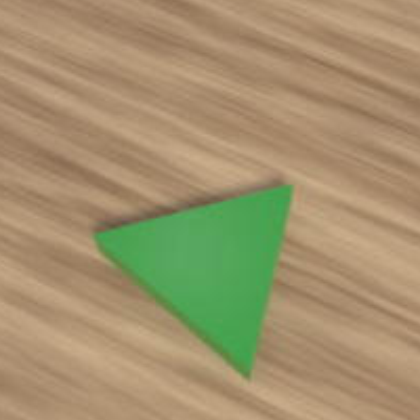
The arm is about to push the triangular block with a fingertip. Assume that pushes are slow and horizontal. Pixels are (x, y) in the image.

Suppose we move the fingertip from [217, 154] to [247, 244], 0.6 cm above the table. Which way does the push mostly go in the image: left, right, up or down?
down

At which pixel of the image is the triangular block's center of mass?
[212, 267]

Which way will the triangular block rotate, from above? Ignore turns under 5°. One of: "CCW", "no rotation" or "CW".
CW
